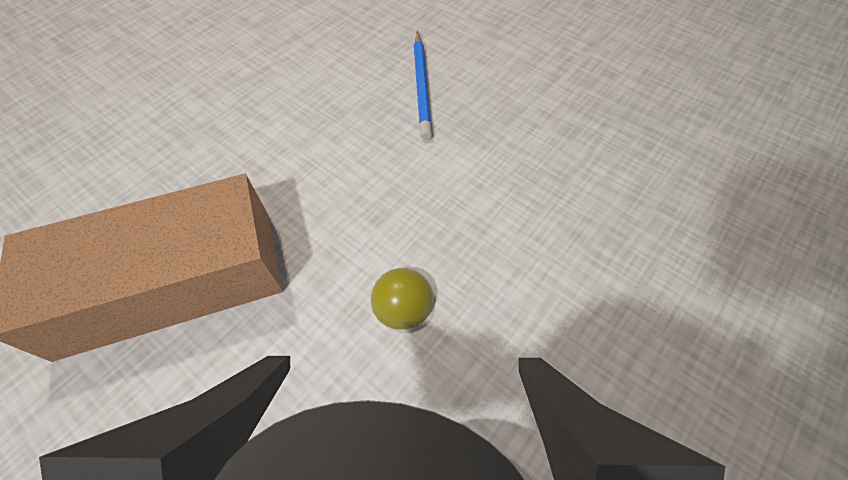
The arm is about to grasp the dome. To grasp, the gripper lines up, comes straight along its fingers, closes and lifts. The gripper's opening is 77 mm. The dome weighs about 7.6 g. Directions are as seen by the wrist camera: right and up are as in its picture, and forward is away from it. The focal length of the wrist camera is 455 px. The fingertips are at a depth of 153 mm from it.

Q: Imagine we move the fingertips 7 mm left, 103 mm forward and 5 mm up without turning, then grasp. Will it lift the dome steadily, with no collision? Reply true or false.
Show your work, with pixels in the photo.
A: Open fingertips: (332, 304) and (468, 305)
Their height above the table: 3 mm
Way in: clear.
The fingers overlap it by 12 mm from their tips.
Width at the pads: 33 mm
Once gripped, the pads press on it about 20° from head-on.
Weight: about 7.6 g
Center of mass: (401, 294)
The pads can hold that.
Answer: true

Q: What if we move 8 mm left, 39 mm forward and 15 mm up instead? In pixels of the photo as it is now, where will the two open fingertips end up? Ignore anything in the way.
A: (298, 302) and (480, 303)

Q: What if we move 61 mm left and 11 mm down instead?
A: (109, 395) and (335, 397)

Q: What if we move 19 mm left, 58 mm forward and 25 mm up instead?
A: (285, 274) and (450, 275)

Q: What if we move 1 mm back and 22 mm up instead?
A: (289, 297) and (519, 298)

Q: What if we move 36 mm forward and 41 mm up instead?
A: (315, 240) and (500, 240)

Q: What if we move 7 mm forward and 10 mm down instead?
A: (296, 385) and (514, 387)

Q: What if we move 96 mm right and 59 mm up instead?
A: (572, 186) and (804, 186)

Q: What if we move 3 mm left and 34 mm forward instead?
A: (307, 339) and (493, 340)
